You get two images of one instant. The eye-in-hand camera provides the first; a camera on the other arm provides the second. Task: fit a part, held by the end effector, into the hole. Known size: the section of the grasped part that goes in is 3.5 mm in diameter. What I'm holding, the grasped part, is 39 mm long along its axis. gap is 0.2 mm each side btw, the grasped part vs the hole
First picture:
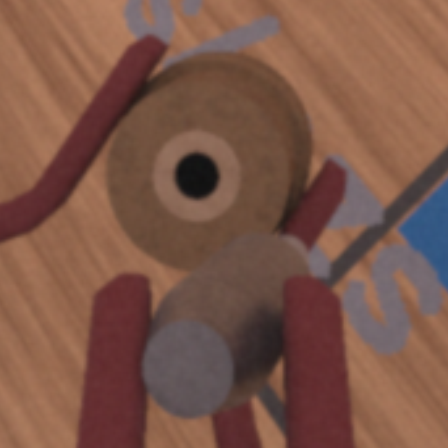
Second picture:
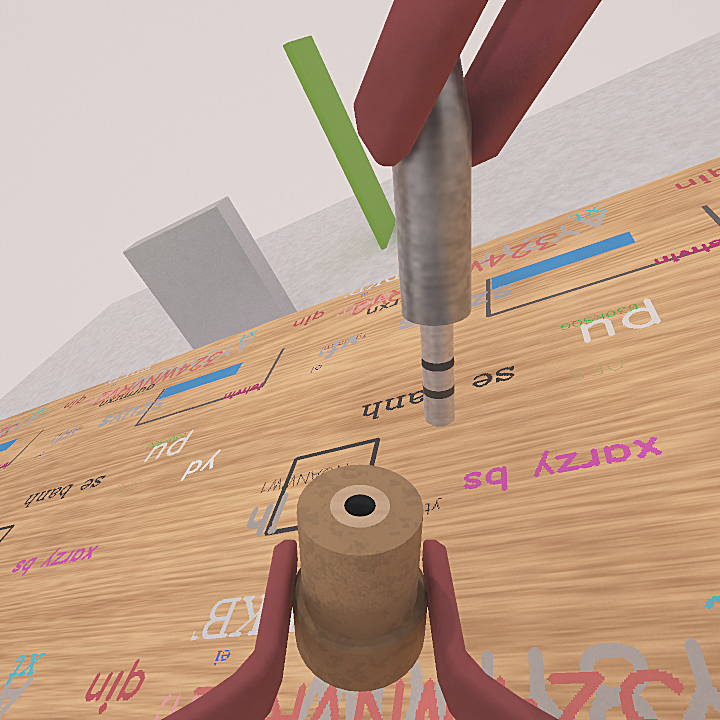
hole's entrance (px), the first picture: (196, 175)
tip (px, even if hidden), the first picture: (287, 258)
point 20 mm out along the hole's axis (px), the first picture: (168, 213)
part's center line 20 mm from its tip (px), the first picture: (246, 304)
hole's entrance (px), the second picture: (360, 505)
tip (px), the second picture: (439, 420)
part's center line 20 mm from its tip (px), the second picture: (434, 255)
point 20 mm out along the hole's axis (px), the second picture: (360, 366)
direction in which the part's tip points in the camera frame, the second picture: [0.10, 0.87, 0.48]
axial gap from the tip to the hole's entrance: 12.2 mm
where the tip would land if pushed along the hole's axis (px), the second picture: (433, 500)
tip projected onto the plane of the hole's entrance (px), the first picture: (293, 230)
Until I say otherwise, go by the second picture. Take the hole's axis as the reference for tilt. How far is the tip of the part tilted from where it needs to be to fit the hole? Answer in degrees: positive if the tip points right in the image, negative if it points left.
+5.6°
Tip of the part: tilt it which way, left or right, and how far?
5.6° to the left
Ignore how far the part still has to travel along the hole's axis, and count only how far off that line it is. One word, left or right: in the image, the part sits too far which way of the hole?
right
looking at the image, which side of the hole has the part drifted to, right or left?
right
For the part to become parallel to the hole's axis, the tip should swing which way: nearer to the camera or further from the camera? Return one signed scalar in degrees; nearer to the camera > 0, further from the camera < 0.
1.2
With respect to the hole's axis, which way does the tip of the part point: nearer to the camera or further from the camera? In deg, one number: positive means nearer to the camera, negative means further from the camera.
-1.2
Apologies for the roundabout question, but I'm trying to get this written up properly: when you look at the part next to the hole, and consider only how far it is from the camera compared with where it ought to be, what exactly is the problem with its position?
It's too far from the camera
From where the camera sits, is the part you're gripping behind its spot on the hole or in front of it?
Behind
